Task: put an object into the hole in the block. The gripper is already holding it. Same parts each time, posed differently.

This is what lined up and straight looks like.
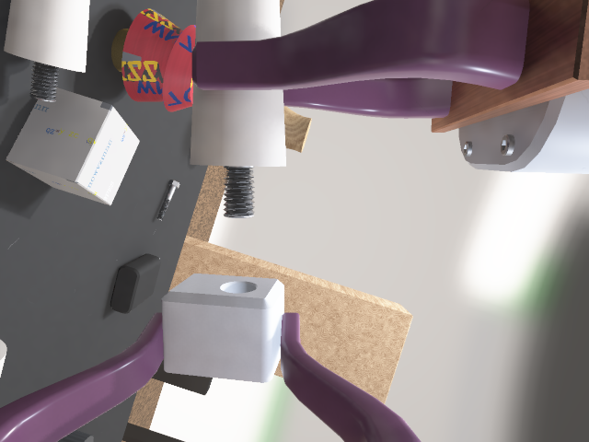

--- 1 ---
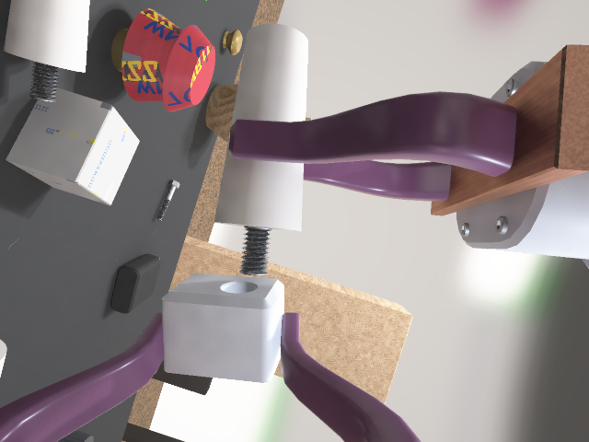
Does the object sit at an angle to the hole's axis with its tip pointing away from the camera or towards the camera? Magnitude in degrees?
Towards, 11°
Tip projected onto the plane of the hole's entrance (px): (253, 282)
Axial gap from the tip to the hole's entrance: 2.8 mm

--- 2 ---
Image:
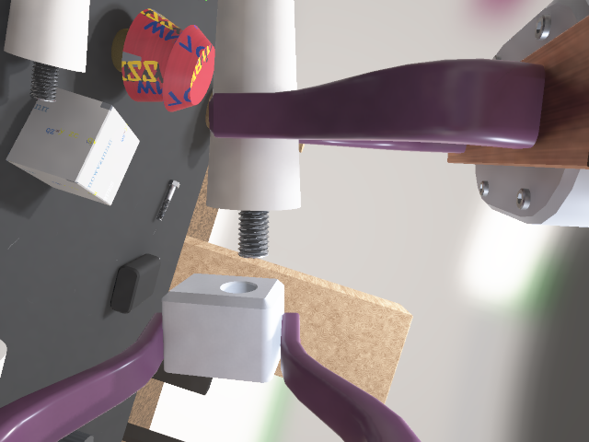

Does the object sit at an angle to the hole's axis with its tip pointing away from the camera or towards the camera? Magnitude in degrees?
Towards, 1°
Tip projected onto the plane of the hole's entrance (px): (253, 287)
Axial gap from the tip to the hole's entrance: 10.9 mm

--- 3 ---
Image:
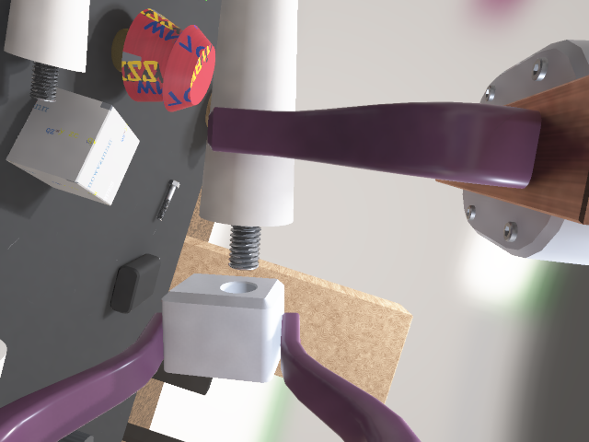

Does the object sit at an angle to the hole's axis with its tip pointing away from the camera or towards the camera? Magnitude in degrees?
Away, 1°
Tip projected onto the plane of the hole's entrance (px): (243, 287)
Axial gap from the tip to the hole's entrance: 7.1 mm

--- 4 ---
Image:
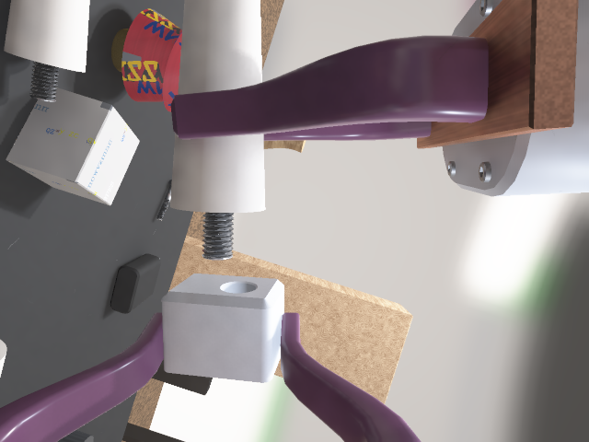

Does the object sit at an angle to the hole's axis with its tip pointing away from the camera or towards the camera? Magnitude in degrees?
Towards, 1°
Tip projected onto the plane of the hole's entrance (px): (217, 286)
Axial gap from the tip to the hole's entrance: 10.0 mm

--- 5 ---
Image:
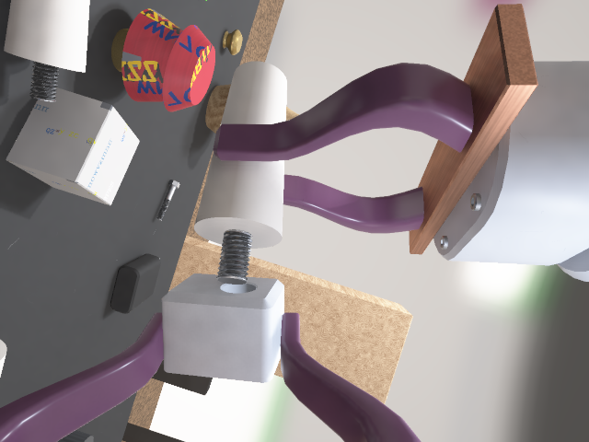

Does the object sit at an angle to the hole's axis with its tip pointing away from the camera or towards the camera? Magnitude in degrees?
Towards, 31°
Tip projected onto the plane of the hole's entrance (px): (231, 288)
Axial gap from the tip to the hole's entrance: 2.5 mm

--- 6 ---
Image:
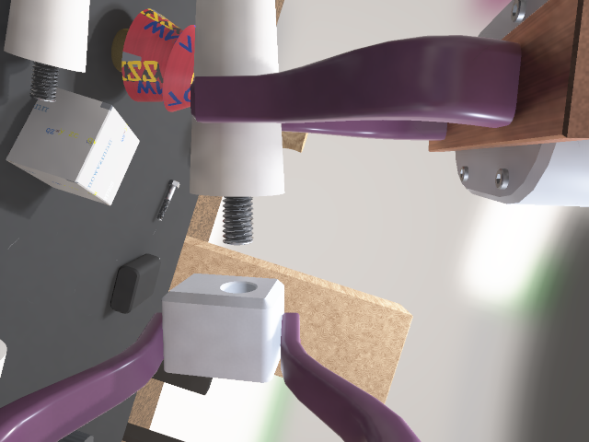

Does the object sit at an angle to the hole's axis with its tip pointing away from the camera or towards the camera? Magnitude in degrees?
0°
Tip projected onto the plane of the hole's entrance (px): (238, 286)
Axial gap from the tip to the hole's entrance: 14.9 mm

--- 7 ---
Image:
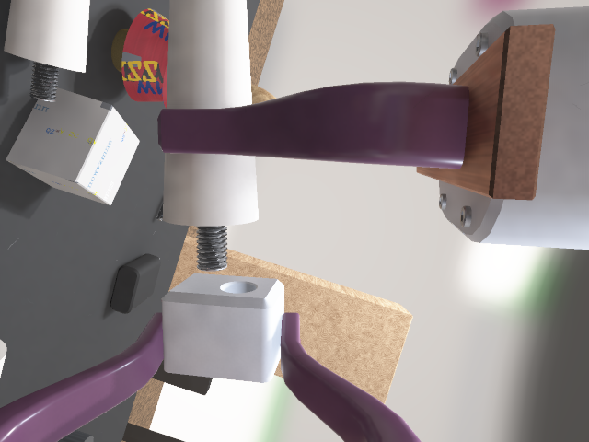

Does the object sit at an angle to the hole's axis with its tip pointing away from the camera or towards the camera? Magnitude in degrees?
0°
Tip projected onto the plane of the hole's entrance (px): (212, 286)
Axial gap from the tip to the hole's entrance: 6.6 mm
